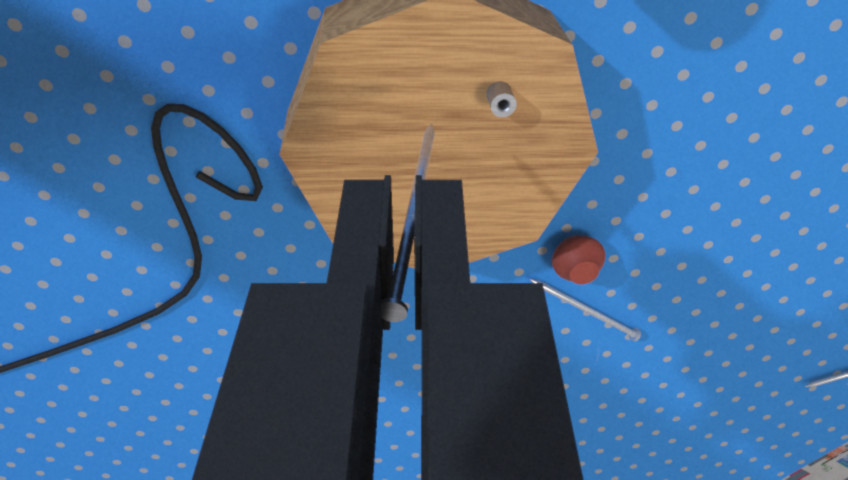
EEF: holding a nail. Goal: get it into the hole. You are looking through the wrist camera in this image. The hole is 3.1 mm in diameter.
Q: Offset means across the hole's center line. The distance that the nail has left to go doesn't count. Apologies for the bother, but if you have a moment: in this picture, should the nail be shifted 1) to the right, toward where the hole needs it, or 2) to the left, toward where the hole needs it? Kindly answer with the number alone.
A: 1

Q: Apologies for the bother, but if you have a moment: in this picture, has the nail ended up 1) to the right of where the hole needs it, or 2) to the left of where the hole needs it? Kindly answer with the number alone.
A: 2

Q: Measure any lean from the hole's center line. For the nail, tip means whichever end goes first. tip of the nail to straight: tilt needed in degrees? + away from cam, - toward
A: +3°

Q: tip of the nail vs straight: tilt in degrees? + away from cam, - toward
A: -3°

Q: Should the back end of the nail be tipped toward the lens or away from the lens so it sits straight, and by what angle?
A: Toward the lens, 3°

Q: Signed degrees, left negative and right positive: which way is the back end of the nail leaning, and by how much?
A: -13°

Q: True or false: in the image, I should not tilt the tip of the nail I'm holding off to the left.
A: False

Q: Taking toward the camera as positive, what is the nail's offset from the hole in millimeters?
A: 8.6 mm

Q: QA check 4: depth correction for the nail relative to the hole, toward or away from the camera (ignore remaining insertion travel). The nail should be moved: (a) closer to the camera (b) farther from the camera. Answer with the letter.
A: b

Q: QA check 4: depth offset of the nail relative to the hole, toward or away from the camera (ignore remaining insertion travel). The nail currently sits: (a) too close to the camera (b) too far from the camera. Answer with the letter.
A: a
